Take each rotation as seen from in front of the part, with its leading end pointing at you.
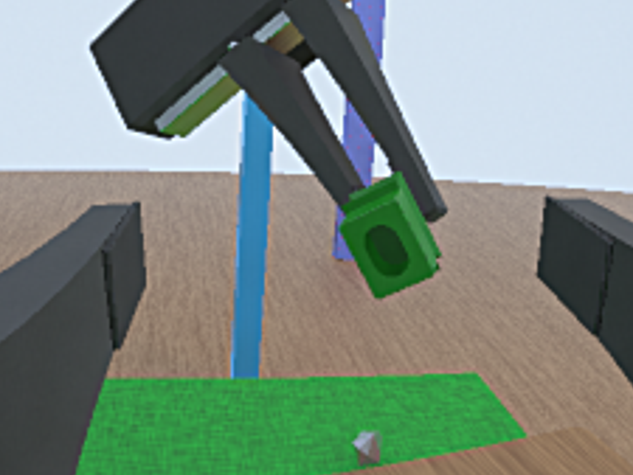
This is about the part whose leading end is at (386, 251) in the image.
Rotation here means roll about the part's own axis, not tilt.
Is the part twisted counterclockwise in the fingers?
No
